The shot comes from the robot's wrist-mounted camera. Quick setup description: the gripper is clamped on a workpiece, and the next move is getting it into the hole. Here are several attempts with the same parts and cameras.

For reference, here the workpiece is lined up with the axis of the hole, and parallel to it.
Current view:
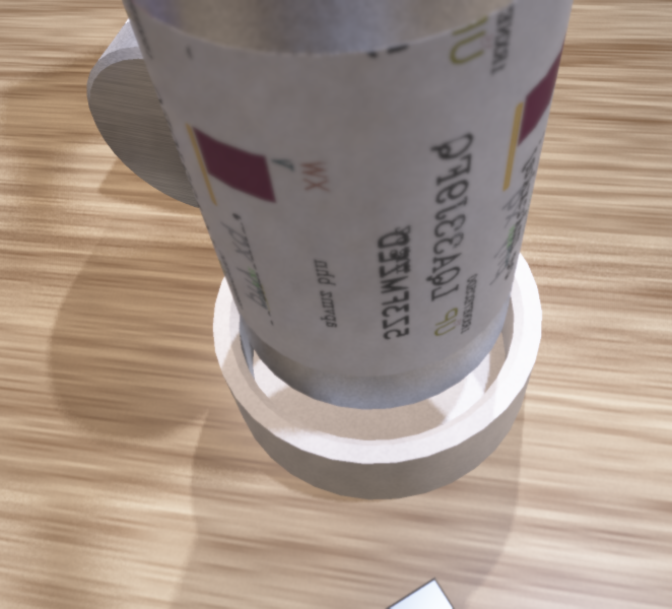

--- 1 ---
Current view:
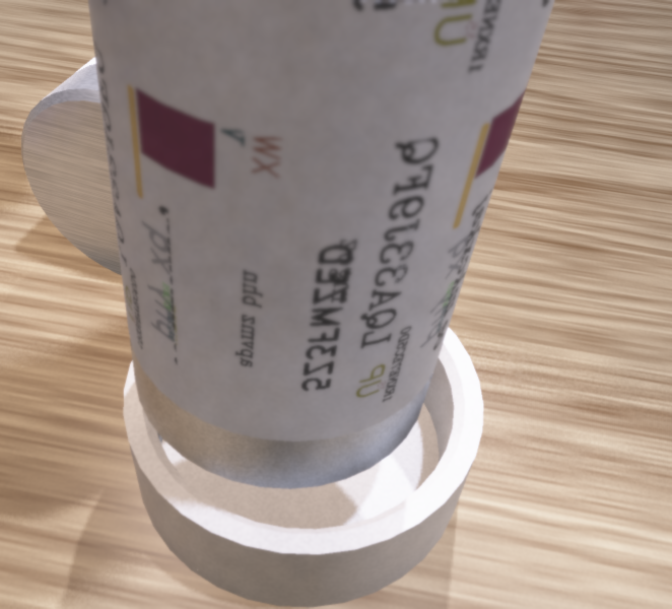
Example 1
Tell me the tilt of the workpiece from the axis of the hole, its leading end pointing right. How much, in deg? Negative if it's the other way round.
-2.5
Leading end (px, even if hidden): [282, 367]
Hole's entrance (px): [305, 384]
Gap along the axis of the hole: 5.5 mm

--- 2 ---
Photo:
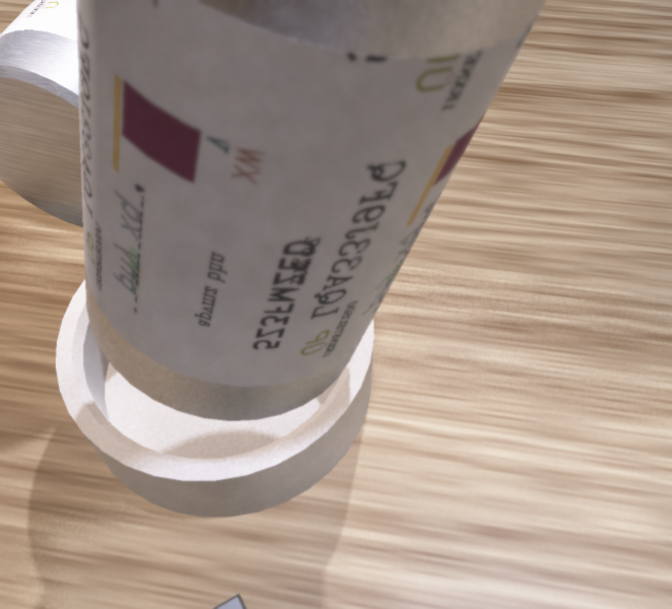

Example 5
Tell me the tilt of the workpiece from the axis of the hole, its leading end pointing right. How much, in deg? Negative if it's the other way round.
-15.3

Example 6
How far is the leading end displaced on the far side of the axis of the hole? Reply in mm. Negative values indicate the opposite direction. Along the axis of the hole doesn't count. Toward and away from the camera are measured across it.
-4.1
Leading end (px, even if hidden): [227, 301]
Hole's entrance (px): [215, 328]
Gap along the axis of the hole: 15.4 mm

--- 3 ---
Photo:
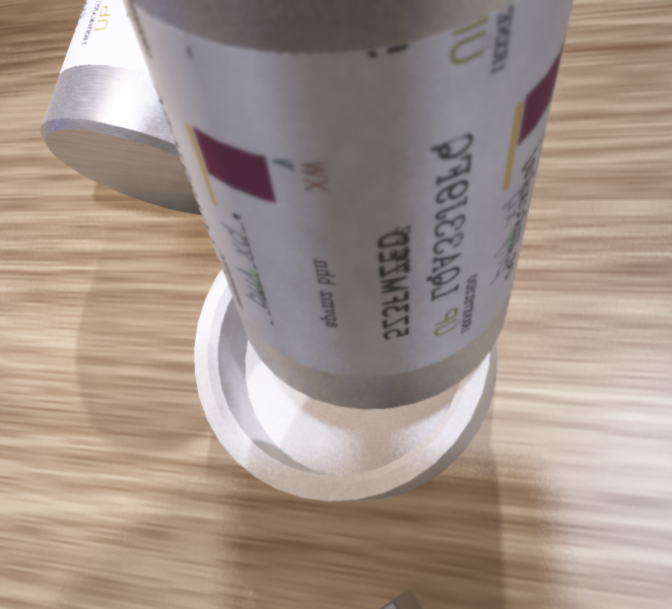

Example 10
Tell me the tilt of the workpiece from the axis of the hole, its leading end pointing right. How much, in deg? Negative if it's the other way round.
-10.3

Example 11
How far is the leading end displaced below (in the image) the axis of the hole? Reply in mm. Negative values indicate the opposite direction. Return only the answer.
-7.9
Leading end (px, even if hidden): [372, 291]
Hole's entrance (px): [333, 342]
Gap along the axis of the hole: 15.4 mm

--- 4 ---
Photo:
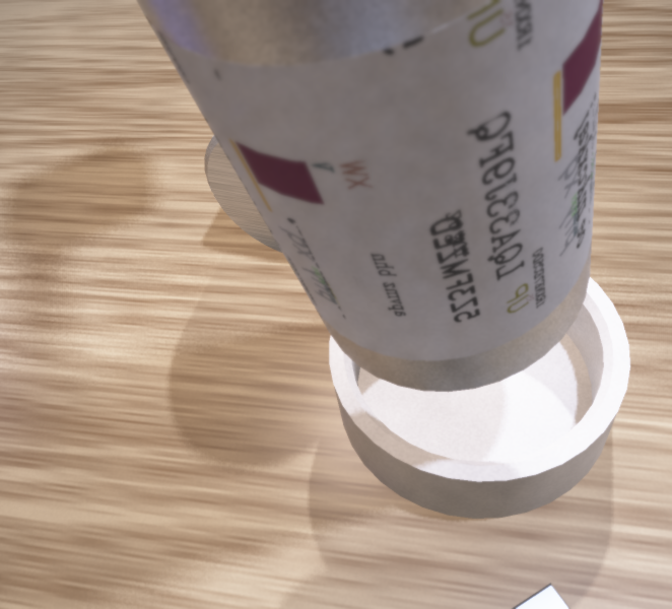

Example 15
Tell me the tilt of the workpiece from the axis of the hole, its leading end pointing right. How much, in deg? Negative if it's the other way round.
7.6

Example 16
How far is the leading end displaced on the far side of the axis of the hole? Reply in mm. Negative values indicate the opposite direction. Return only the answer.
-2.7
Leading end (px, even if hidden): [448, 272]
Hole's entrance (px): [473, 342]
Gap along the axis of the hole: 32.8 mm

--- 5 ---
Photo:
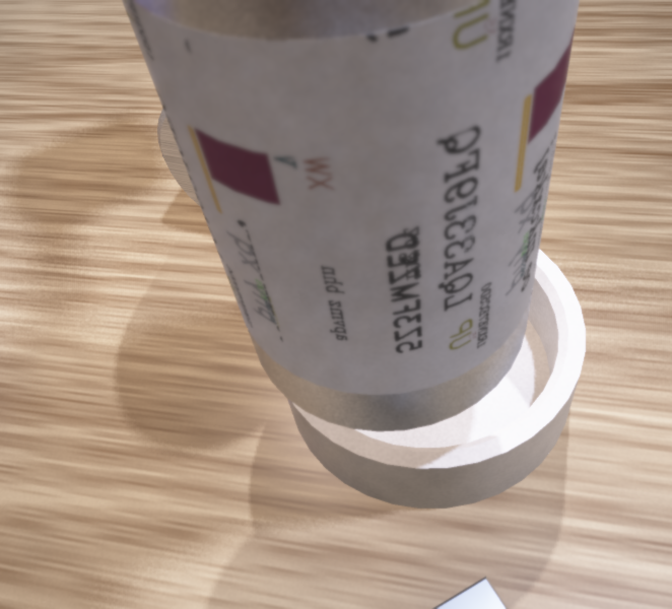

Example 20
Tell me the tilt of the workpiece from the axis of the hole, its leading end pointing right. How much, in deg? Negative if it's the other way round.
0.0

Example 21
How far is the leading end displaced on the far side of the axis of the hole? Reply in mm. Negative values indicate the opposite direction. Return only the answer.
-9.5
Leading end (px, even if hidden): [386, 313]
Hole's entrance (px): [424, 324]
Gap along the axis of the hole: 19.3 mm

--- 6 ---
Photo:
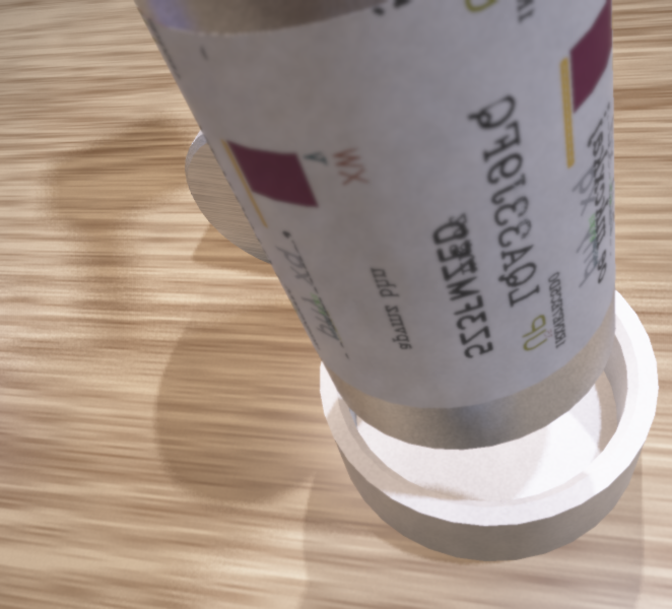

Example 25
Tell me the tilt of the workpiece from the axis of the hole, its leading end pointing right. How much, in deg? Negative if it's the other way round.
6.7

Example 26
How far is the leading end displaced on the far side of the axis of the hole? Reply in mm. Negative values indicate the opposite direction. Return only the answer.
-2.3
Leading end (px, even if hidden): [463, 328]
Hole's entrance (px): [480, 364]
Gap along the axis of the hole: 19.1 mm

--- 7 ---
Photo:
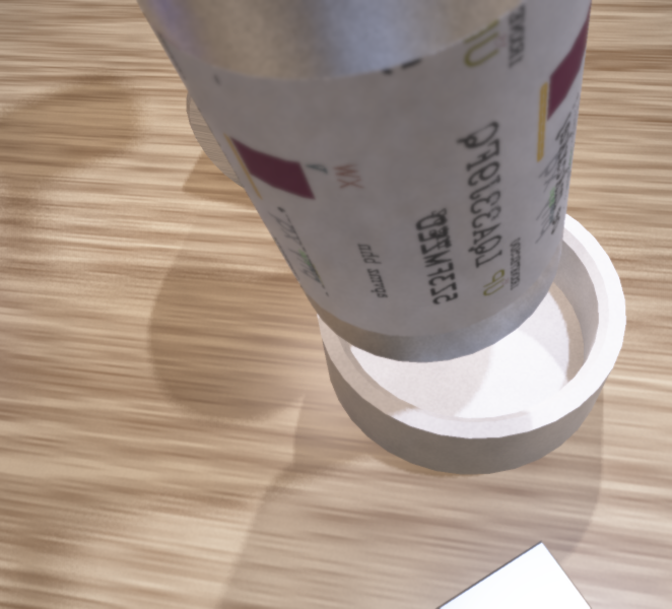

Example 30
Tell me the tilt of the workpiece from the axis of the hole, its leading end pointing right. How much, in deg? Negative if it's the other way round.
6.4

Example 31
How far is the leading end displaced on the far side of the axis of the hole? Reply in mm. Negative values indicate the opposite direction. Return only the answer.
0.1
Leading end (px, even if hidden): [425, 244]
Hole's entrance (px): [466, 296]
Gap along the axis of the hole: 20.7 mm
